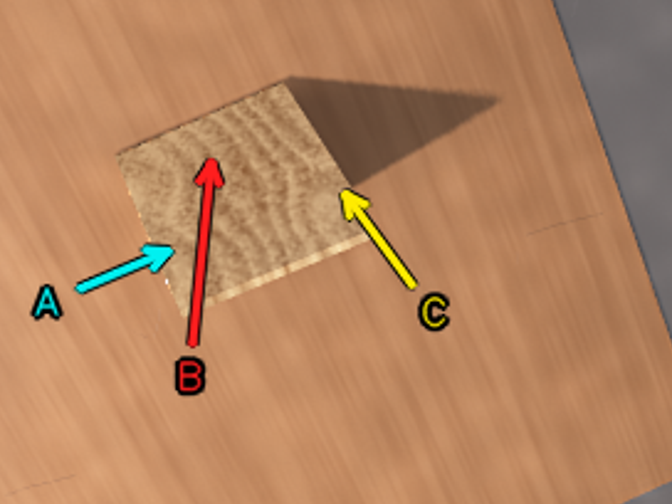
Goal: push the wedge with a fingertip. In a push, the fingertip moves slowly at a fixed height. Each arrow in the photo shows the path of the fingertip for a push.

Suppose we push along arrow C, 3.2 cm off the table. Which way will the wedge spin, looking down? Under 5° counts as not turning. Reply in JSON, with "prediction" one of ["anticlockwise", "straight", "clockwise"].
{"prediction": "anticlockwise"}
